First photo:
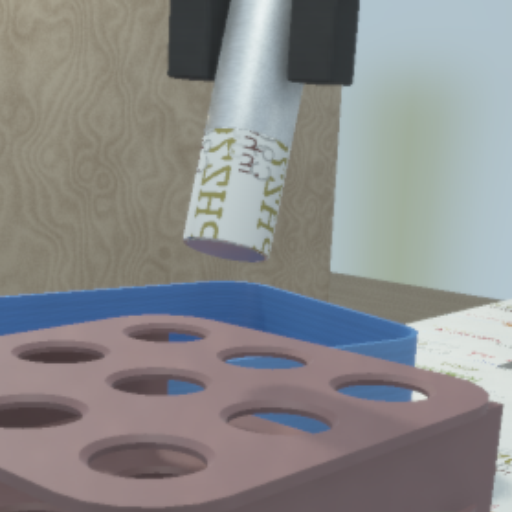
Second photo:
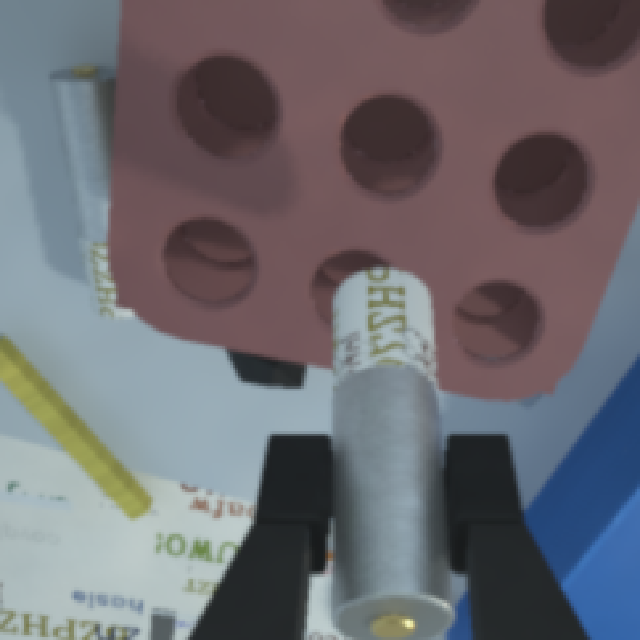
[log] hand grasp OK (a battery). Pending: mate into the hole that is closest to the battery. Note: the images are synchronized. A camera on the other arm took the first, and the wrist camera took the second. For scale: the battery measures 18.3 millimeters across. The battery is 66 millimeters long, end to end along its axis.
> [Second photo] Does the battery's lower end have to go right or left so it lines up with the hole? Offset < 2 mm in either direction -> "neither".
left
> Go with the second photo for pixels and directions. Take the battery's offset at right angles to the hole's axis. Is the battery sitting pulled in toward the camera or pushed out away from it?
Pulled in toward the camera, 9 mm.
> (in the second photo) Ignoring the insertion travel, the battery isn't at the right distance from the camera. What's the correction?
Move it farther from the camera.
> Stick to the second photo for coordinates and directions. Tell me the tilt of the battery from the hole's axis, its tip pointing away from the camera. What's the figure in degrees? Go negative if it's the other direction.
-21
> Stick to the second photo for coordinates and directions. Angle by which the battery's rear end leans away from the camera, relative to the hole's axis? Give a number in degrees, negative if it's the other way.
21
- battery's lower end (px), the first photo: [225, 251]
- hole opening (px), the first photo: [265, 357]
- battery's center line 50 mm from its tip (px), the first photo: [272, 17]
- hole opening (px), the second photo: [354, 294]
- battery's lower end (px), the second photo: [382, 303]
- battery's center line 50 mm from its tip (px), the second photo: [390, 534]
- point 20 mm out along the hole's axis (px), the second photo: [352, 336]
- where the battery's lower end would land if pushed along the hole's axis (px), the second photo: [382, 256]
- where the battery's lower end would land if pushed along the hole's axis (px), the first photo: [221, 360]
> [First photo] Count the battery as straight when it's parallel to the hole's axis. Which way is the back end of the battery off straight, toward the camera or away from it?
Away from the camera, by 19°.
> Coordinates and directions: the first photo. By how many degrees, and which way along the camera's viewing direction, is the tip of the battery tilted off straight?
19° toward the camera
